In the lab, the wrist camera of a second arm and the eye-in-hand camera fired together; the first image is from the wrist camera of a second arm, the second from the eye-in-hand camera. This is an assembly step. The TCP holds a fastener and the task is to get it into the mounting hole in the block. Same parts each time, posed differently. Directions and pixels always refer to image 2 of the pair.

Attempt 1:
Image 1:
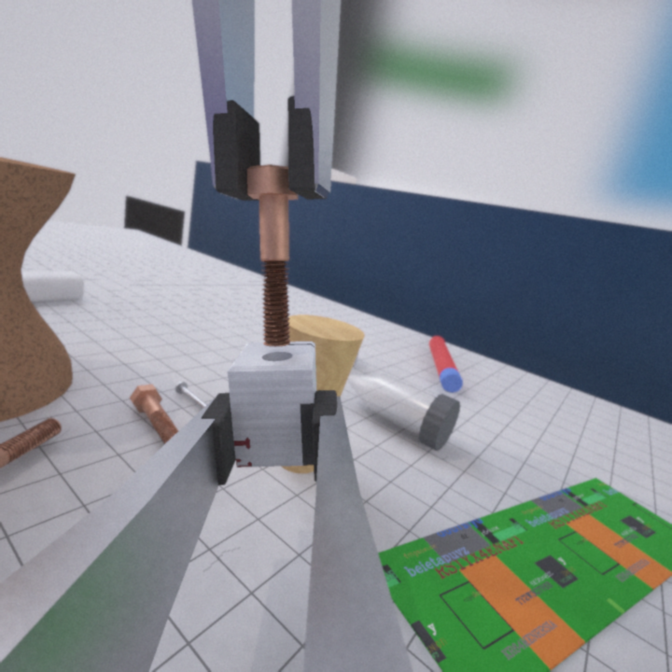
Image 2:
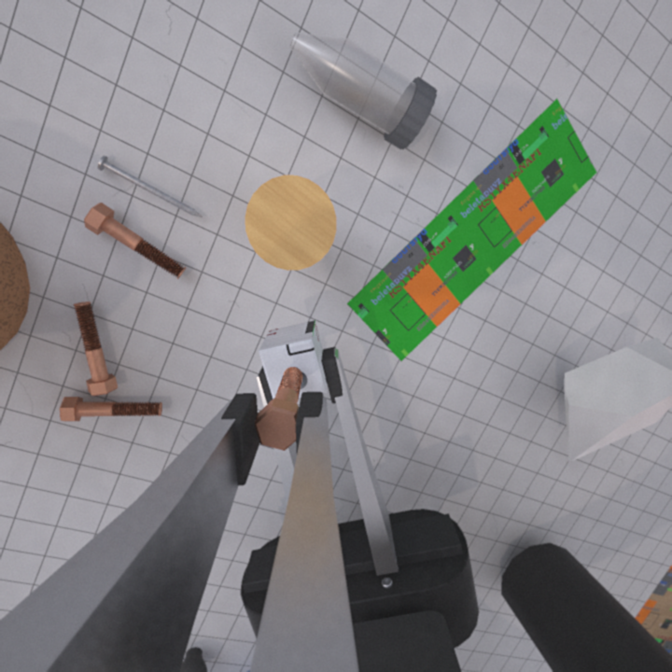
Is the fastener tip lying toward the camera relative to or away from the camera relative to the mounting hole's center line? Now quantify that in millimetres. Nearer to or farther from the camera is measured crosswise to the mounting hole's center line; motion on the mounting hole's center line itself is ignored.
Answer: toward, 2.8 mm
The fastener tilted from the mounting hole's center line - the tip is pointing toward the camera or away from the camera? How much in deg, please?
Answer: away, 4°
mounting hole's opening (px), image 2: [296, 380]
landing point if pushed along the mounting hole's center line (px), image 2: [293, 373]
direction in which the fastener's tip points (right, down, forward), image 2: [-0.01, -0.23, 0.97]

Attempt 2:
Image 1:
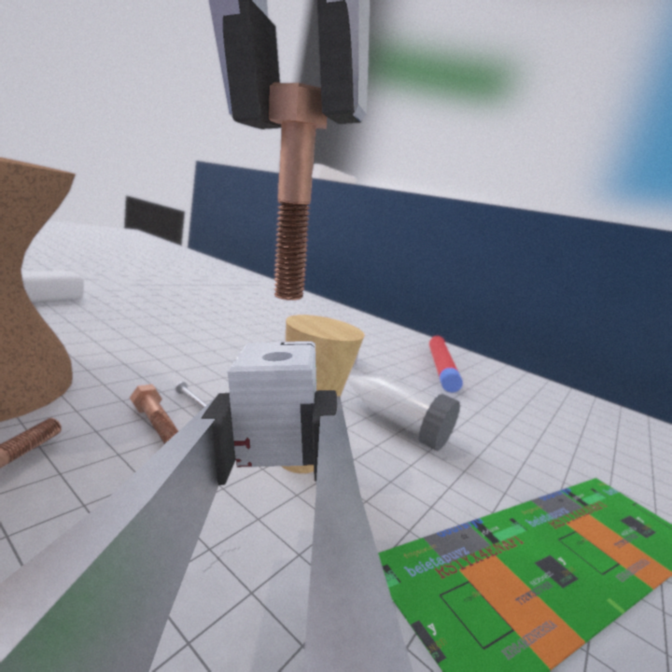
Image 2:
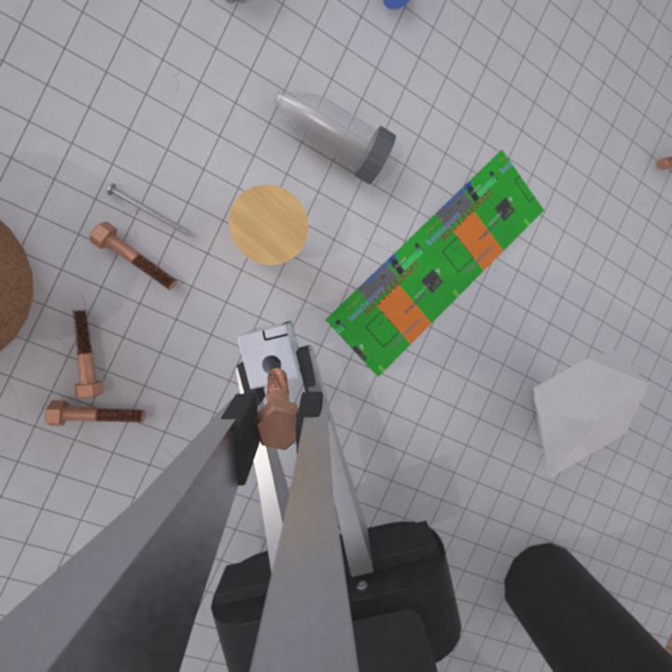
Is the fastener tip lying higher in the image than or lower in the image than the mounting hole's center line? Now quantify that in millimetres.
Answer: lower, 1.6 mm
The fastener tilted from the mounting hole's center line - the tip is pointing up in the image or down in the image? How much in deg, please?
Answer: up, 6°
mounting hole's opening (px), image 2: [271, 364]
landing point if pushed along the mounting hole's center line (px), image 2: [282, 368]
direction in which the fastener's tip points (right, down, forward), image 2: [-0.16, -0.22, 0.96]
